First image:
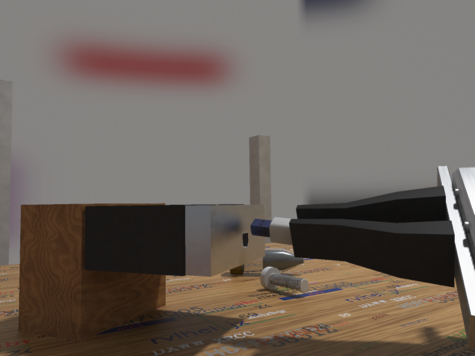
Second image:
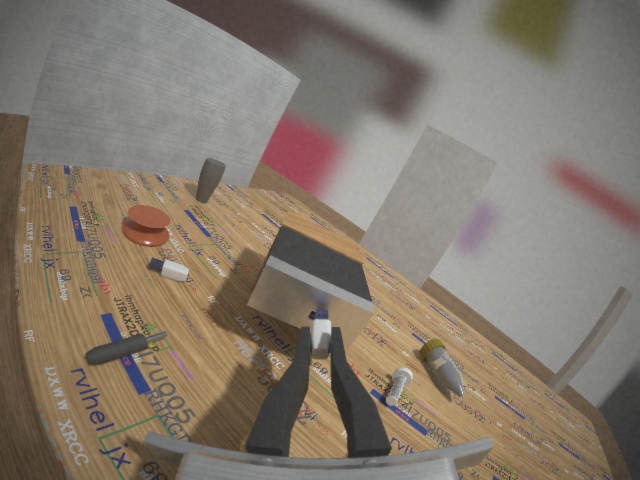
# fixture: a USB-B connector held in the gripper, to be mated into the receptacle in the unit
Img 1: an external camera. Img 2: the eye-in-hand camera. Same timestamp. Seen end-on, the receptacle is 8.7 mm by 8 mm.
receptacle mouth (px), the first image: (245, 240)
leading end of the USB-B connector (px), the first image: (252, 227)
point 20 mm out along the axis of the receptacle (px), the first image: (278, 240)
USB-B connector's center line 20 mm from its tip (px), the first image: (286, 231)
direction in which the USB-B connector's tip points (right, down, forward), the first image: [-0.93, -0.07, 0.36]
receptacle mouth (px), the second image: (315, 317)
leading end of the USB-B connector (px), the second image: (322, 313)
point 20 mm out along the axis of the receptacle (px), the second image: (314, 336)
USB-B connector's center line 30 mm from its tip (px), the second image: (320, 348)
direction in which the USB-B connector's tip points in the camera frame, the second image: [0.04, -0.44, 0.90]
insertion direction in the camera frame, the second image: [0.01, -0.34, 0.94]
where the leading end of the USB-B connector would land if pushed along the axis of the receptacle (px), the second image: (322, 309)
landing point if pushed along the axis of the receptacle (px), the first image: (246, 227)
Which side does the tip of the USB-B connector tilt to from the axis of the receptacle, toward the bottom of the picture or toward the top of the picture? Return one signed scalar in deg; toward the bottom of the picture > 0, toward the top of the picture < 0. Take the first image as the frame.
-6
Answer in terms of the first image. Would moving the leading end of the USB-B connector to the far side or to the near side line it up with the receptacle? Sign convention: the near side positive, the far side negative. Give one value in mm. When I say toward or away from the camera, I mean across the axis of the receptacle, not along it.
0.8
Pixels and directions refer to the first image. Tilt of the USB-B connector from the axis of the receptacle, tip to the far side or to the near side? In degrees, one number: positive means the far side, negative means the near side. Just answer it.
-2
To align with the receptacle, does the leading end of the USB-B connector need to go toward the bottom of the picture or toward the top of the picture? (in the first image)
down
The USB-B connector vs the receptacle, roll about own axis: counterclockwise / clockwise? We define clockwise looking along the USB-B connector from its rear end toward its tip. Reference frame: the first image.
counterclockwise
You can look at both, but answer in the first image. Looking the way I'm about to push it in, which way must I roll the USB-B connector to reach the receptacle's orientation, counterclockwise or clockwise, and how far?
Clockwise, 27°.
